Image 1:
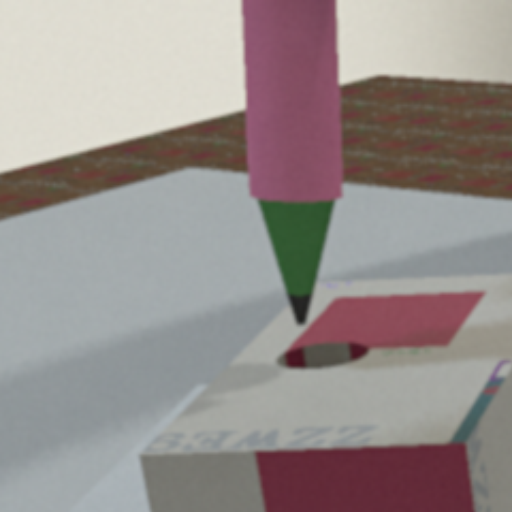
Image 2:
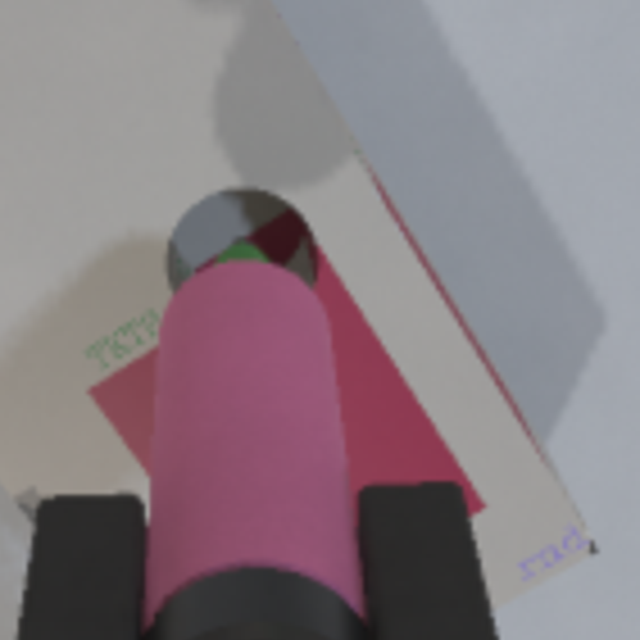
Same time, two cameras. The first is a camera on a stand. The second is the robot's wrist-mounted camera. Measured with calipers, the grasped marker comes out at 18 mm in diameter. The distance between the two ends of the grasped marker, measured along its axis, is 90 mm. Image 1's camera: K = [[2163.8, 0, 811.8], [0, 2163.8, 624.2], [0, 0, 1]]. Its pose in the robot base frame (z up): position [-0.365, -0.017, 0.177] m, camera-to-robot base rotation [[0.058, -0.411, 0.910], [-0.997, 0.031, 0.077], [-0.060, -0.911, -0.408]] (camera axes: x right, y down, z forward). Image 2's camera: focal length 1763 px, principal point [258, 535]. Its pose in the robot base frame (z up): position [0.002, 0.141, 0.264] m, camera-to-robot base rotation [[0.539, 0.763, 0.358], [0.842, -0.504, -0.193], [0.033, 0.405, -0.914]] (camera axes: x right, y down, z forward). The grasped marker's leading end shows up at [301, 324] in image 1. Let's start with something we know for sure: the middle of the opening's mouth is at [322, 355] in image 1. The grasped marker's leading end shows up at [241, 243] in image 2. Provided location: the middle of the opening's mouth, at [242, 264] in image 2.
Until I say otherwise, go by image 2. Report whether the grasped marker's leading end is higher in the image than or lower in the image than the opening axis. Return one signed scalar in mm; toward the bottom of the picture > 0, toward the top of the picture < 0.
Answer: -4.5
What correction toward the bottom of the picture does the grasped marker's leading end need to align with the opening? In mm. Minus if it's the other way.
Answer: 4.5
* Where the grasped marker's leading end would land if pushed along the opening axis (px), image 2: [239, 227]
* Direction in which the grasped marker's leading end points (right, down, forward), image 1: [-0.03, 0.95, 0.30]
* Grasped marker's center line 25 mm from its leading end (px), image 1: [296, 198]
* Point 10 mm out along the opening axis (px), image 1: [315, 307]
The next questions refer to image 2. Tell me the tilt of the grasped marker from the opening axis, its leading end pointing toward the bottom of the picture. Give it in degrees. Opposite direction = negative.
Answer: -8
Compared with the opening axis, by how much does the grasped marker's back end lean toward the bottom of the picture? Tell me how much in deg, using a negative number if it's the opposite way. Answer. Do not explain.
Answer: 8
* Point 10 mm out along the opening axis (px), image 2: [244, 286]
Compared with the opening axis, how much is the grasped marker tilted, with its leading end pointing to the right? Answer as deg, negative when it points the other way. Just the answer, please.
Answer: 1
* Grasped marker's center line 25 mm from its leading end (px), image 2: [244, 337]
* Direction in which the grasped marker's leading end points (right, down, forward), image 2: [-0.02, -0.54, 0.84]
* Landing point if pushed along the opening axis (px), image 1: [307, 361]
